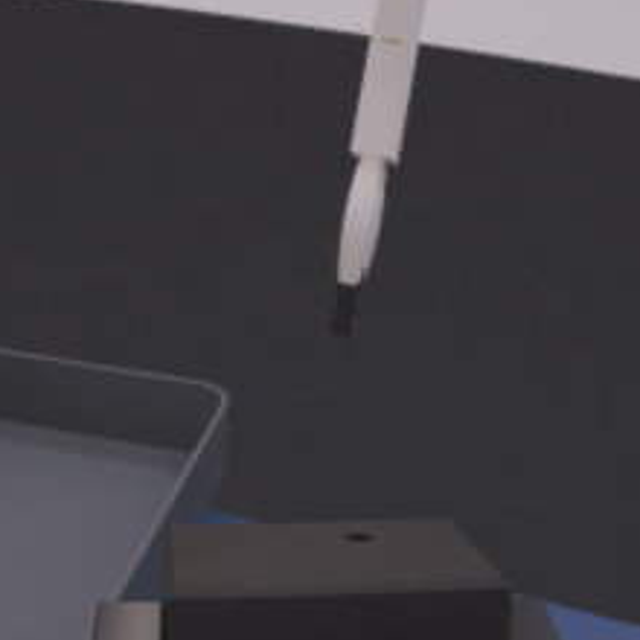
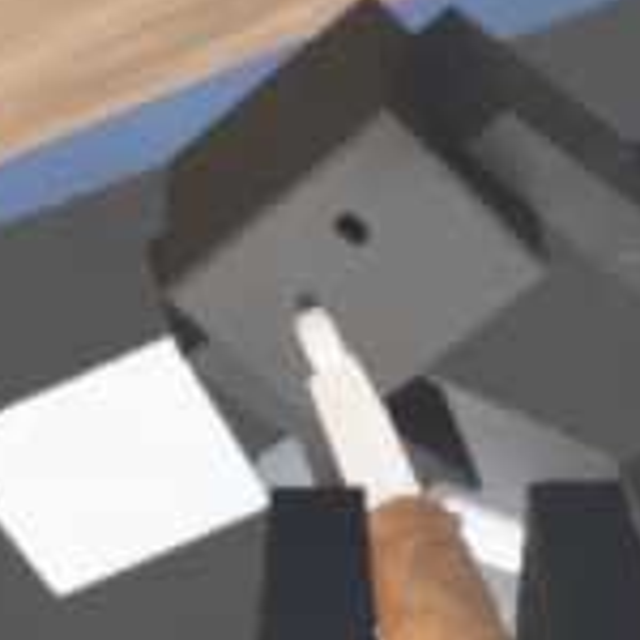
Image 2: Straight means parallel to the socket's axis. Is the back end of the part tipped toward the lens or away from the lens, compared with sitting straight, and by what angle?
Toward the lens, 8°
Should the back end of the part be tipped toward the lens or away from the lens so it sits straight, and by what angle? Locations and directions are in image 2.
Away from the lens, 8°
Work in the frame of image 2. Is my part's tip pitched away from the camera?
Yes.
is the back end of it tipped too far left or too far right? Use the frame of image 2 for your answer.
right
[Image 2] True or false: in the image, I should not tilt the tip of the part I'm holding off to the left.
True
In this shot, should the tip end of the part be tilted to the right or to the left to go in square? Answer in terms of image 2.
It should be tilted to the right.
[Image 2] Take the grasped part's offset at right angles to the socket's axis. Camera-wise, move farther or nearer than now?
Farther
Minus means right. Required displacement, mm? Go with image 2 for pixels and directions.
-4.0 mm
